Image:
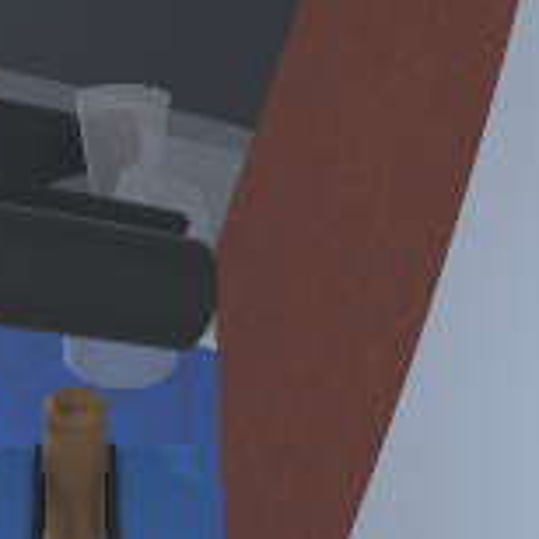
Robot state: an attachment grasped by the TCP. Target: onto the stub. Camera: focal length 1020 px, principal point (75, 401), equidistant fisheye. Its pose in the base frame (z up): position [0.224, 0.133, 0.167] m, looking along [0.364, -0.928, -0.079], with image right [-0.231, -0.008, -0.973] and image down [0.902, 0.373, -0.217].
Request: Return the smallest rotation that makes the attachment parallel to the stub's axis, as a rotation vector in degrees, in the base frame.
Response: [-1, -1, -3]
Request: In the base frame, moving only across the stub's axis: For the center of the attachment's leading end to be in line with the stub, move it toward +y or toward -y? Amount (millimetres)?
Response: +y, 1.9 mm
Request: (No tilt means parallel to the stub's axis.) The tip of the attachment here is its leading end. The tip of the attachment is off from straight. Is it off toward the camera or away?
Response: toward
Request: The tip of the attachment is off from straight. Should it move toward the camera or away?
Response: away
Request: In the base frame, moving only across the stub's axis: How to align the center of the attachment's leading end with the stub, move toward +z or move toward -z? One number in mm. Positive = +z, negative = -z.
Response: 5.8
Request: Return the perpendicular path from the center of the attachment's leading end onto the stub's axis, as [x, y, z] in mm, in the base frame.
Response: [1.8, 1.9, 5.8]
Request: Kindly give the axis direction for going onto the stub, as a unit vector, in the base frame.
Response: [0.94, -0.24, -0.22]
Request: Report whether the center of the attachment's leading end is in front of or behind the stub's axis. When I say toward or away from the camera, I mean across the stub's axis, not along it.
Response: Behind
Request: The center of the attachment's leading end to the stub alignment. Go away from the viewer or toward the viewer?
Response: Toward
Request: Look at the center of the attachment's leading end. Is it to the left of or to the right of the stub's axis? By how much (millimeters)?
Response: Right, 6.1 mm
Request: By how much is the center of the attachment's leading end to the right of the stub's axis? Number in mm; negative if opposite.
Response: 6.1
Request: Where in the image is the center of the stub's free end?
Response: (75, 400)
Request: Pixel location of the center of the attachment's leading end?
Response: (120, 360)
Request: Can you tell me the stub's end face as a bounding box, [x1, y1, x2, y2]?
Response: [52, 386, 98, 413]
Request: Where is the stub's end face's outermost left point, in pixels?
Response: (52, 399)
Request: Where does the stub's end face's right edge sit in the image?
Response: (98, 400)
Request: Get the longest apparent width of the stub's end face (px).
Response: 46 px
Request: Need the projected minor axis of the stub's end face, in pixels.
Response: 27 px
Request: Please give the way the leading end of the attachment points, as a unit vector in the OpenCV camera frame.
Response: [0.01, 0.84, 0.54]
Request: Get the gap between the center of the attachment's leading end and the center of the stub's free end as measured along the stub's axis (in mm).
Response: 5.2 mm
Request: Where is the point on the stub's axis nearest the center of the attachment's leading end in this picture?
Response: (75, 367)
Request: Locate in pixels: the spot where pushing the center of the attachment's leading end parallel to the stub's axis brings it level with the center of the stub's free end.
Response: (119, 391)
